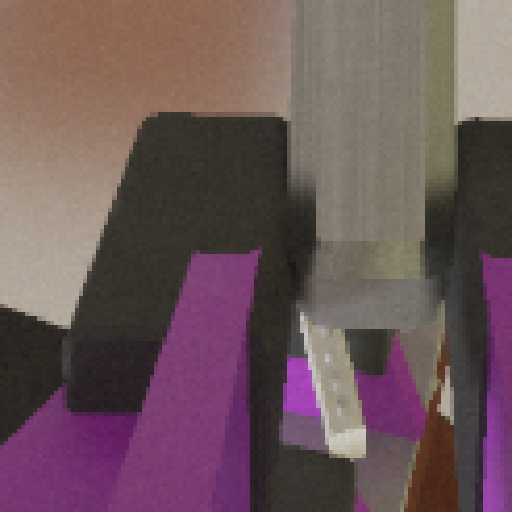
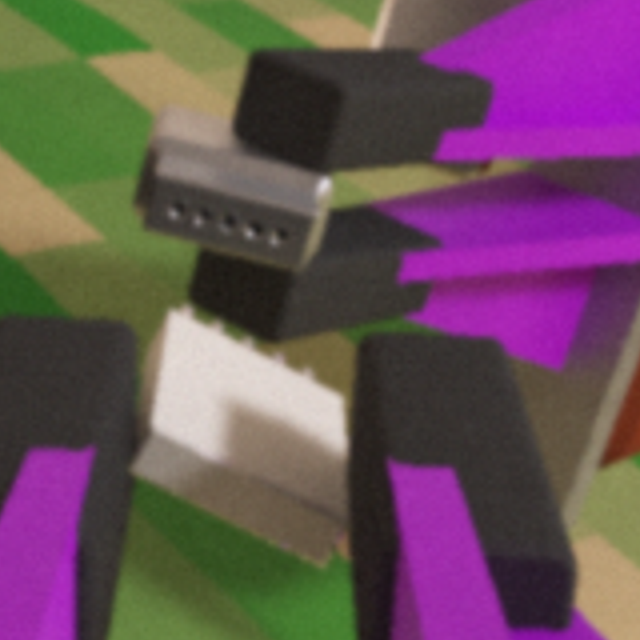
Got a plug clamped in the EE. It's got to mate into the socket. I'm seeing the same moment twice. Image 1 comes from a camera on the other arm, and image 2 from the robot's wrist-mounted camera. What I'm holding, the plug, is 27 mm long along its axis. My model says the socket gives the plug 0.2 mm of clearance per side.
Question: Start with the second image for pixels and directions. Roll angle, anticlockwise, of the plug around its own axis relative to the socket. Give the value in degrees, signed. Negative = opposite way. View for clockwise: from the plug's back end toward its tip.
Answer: -14
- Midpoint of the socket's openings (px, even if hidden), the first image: (370, 211)
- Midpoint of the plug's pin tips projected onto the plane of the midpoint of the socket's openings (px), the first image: (318, 230)
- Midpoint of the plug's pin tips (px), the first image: (329, 347)
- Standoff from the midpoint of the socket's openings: 42.8 mm
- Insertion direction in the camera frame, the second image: [0.04, -0.42, 0.91]
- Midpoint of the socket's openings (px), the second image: (230, 222)

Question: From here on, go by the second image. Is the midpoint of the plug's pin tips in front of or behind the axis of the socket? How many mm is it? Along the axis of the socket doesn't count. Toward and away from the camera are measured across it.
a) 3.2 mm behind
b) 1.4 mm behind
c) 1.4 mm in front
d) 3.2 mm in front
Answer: d
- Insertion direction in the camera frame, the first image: [-0.01, -0.21, -0.98]
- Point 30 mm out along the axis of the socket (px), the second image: (221, 325)
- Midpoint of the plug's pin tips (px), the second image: (246, 344)
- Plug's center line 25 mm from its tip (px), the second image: (240, 482)
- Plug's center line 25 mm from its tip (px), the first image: (333, 392)

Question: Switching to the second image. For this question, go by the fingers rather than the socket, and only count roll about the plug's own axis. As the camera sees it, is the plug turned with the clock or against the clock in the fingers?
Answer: with

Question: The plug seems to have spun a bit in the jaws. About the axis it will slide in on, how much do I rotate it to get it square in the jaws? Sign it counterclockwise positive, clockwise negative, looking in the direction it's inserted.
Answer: 26°
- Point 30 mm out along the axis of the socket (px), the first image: (369, 303)

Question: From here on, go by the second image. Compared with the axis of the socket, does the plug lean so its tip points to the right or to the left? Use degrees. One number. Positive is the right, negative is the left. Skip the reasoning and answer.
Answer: 0
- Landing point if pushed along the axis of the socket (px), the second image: (253, 191)
